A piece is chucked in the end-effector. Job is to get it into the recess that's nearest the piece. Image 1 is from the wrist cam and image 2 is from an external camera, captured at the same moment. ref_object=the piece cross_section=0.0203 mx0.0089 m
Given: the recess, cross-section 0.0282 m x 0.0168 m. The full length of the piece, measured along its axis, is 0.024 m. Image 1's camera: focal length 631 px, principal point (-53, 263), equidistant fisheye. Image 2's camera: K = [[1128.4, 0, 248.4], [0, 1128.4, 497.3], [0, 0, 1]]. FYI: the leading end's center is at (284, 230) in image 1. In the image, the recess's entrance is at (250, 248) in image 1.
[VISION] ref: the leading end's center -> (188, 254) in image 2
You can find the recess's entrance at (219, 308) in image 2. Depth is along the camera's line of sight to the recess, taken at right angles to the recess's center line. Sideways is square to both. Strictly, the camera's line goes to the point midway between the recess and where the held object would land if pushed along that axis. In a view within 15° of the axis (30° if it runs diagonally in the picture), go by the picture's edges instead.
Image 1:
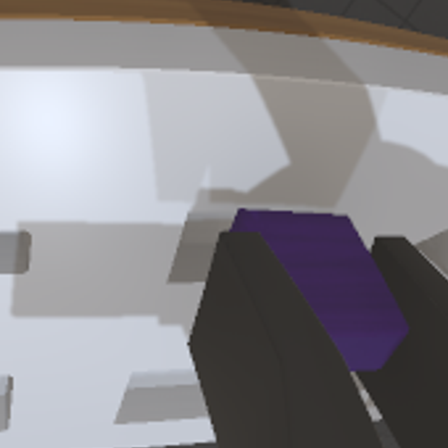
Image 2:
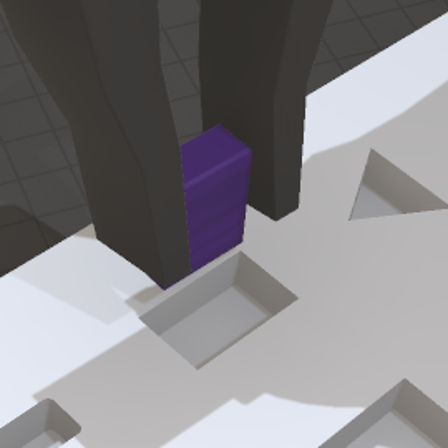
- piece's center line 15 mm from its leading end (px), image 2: (191, 197)
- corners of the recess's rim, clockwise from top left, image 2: (137, 318), (240, 250), (299, 298), (197, 370)
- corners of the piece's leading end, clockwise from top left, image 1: (239, 209), (341, 215), (324, 249), (224, 246)
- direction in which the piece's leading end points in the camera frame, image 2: [-0.08, 0.52, 0.85]
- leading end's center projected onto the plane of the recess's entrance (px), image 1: (270, 204)
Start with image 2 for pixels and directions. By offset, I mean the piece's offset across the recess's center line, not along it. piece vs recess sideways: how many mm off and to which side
7.1 mm, left
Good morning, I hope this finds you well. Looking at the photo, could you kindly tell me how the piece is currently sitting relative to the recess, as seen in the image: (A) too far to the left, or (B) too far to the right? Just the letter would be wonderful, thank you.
A
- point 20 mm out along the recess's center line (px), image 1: (289, 339)
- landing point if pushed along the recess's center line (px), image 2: (186, 277)
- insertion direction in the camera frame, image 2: [-0.11, 0.53, 0.84]
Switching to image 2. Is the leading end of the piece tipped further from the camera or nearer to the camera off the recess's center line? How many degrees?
further, 1 deg
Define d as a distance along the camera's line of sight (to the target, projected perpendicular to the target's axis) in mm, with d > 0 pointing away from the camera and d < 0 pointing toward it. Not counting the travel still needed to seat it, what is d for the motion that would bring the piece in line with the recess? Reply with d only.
-7.1
